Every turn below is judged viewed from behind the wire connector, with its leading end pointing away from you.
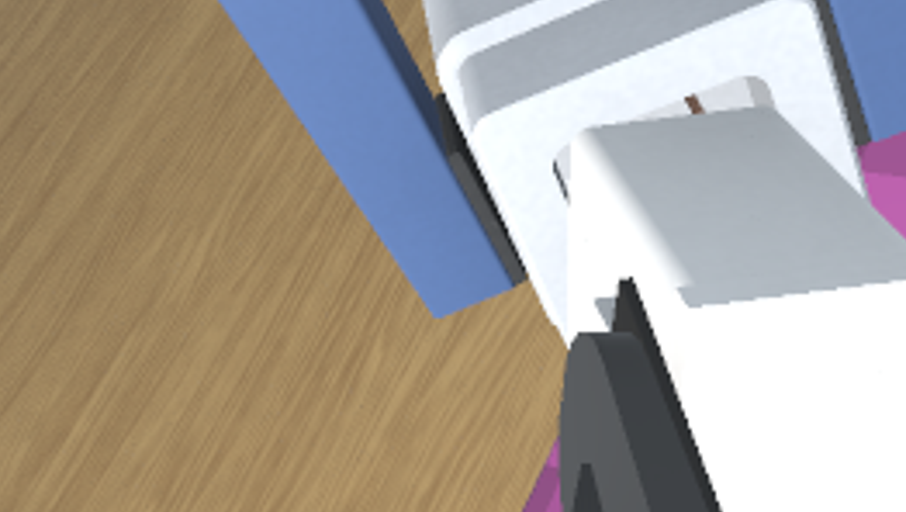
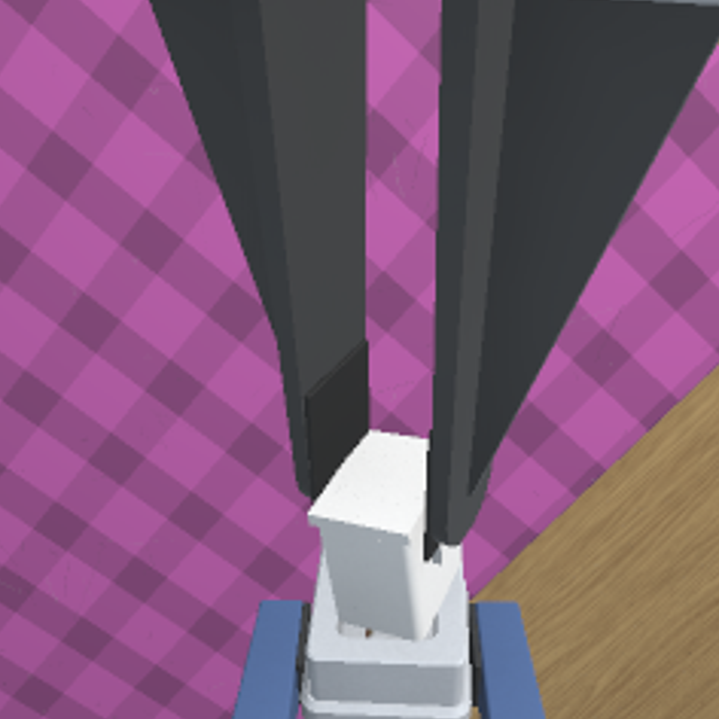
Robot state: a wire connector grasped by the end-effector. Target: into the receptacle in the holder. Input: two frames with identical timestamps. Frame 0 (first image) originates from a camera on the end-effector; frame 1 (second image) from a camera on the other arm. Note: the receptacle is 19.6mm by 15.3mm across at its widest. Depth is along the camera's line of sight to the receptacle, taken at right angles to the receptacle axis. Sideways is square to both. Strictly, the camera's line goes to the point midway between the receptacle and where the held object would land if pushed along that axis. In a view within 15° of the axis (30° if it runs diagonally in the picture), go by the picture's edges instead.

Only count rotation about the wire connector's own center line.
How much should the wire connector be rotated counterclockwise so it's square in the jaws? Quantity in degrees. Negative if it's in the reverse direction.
-4
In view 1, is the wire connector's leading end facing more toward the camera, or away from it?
away
